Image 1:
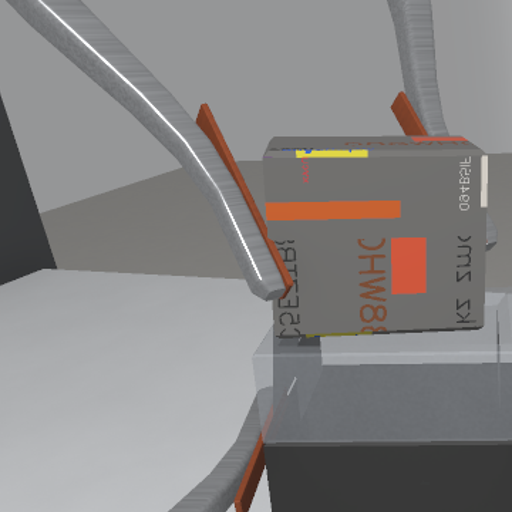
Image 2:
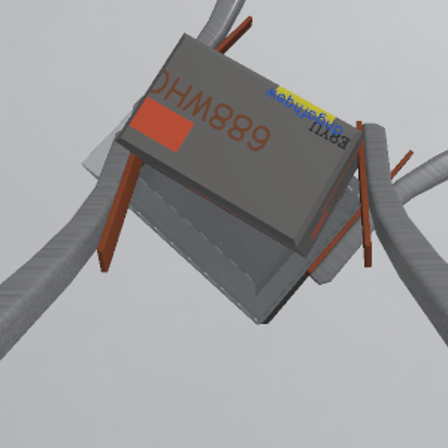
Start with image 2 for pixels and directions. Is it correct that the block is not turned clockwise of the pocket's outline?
Yes

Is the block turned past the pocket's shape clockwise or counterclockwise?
counterclockwise

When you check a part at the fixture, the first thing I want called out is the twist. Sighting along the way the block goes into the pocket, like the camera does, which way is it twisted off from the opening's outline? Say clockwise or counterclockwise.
counterclockwise

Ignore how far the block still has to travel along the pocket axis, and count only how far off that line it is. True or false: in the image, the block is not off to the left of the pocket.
True

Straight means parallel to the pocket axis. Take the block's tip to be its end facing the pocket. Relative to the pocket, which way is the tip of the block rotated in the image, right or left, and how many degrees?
Right, 3 degrees

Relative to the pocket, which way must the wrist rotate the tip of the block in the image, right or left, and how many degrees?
Left, 3 degrees

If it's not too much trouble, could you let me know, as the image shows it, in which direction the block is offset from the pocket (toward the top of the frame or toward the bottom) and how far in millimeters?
Toward the top of the frame, 1.7 mm

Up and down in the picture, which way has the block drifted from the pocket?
Up

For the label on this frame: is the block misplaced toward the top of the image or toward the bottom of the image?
Top

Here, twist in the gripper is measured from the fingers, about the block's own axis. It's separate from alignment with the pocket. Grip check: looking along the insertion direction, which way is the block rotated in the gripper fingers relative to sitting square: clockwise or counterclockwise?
Clockwise
